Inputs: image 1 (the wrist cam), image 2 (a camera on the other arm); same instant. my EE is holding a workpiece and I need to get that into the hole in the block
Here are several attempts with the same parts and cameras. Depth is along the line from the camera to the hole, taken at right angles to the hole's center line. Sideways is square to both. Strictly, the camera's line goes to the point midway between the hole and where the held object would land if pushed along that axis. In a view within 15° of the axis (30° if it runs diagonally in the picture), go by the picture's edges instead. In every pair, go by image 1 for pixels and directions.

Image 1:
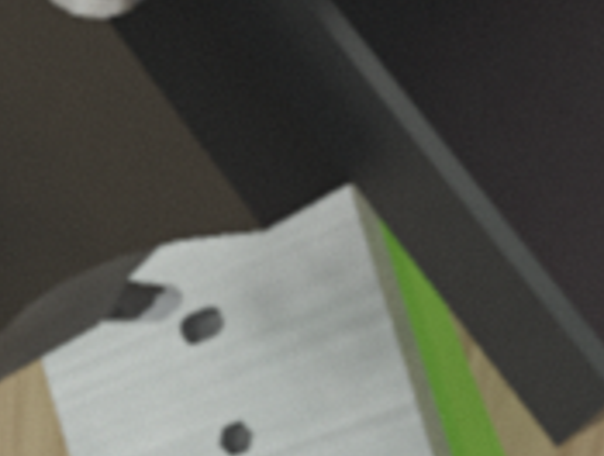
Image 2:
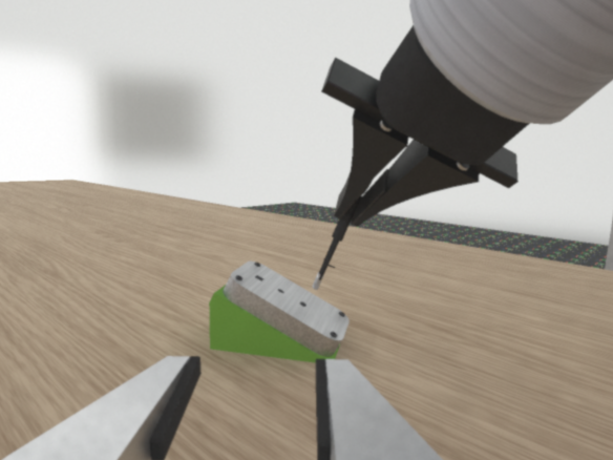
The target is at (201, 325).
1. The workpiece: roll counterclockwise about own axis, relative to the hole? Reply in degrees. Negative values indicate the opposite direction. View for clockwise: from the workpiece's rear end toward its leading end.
18
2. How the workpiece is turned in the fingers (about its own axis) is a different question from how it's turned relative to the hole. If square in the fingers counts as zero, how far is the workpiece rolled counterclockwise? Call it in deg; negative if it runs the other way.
0
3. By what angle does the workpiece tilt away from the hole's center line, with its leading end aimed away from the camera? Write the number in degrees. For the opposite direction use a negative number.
3

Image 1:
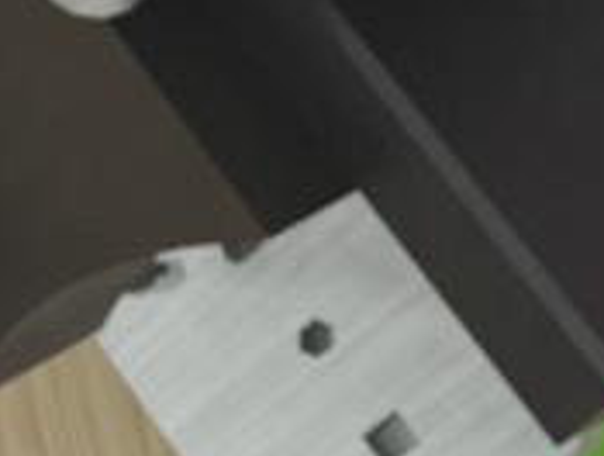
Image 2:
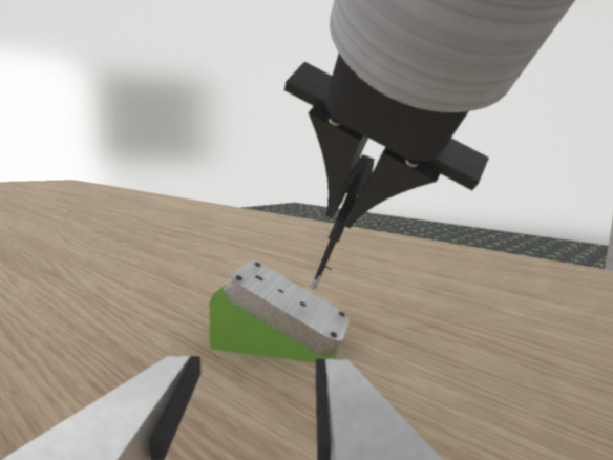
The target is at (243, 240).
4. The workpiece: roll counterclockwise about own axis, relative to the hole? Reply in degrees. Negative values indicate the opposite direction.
-15
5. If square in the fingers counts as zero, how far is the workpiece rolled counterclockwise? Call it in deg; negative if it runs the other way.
-15
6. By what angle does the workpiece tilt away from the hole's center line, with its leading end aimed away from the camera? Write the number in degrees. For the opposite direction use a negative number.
4

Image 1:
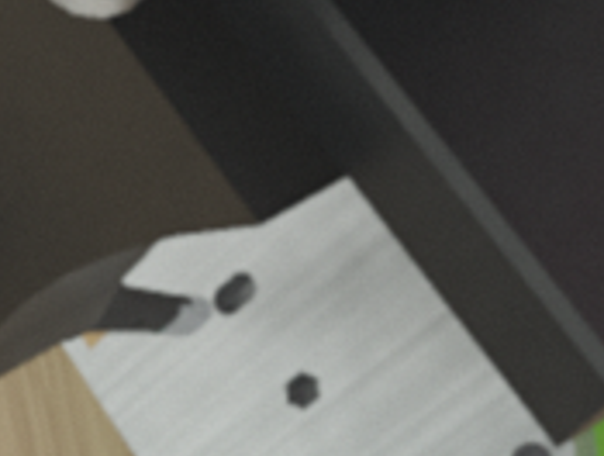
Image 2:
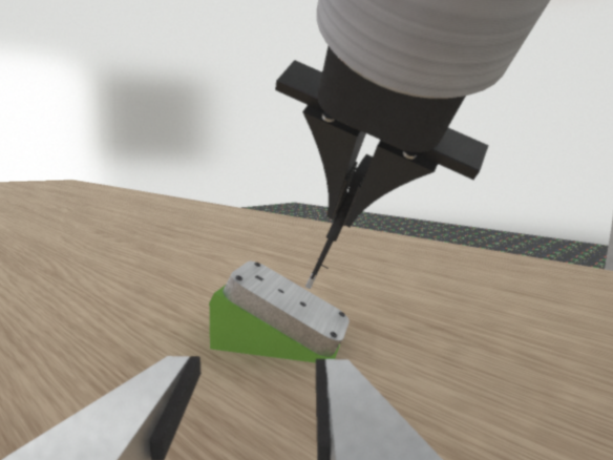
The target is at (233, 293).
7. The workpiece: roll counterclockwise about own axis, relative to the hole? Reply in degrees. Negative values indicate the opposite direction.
0
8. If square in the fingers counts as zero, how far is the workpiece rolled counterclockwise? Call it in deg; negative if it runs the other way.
0
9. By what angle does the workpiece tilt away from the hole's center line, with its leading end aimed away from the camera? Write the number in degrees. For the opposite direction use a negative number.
3

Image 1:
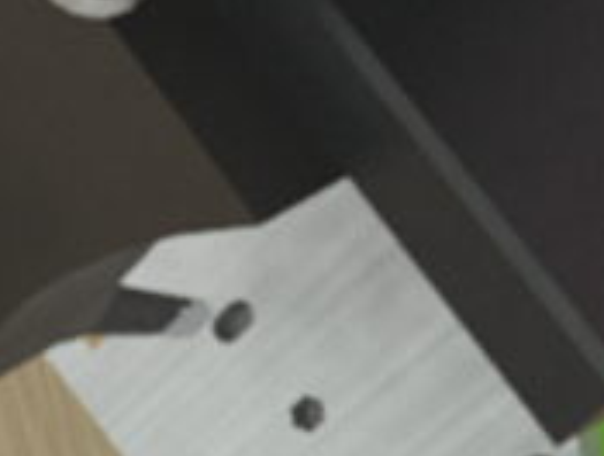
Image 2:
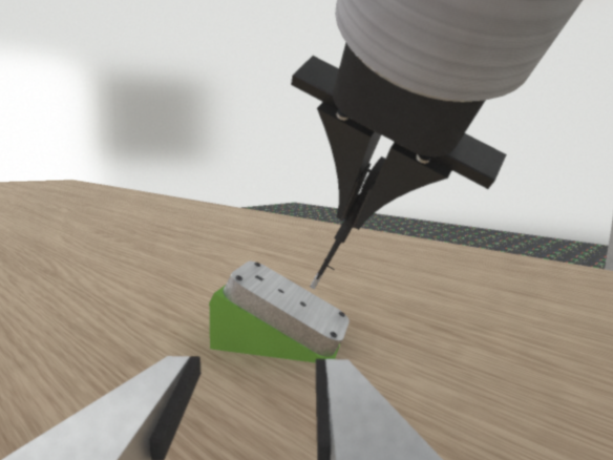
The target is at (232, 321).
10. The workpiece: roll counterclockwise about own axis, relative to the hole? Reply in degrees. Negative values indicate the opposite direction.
0
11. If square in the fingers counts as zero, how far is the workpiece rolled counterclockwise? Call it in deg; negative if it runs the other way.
3
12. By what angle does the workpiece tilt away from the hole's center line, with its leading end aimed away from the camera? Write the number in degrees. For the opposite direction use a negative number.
0

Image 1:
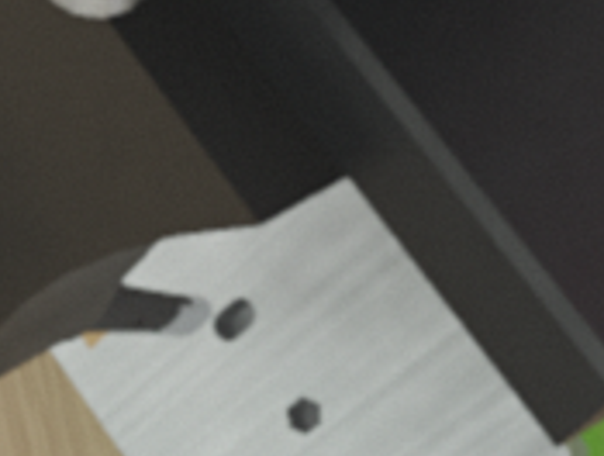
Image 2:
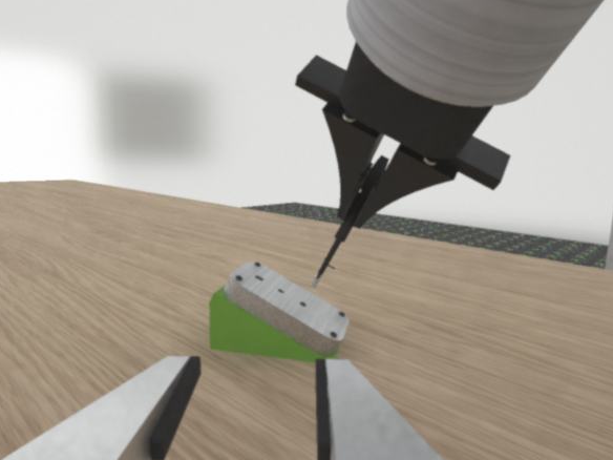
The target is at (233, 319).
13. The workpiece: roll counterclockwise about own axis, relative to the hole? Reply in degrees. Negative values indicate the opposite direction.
0
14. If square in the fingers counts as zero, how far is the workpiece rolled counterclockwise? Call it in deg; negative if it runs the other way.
0
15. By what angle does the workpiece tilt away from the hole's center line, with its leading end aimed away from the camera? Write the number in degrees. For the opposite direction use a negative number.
0

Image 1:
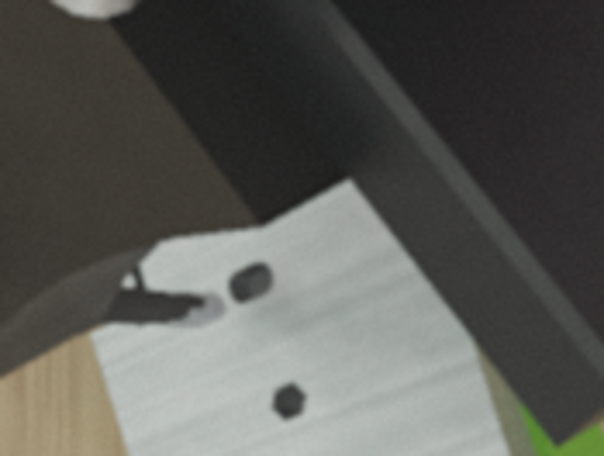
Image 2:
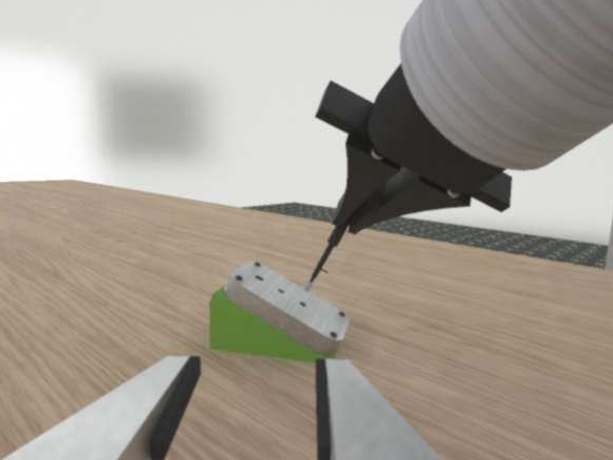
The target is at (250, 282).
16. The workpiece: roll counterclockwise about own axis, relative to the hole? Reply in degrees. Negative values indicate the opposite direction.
-2
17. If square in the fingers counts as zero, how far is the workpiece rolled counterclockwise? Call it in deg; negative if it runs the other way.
-20
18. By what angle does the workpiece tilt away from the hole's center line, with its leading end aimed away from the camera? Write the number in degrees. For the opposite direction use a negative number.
0
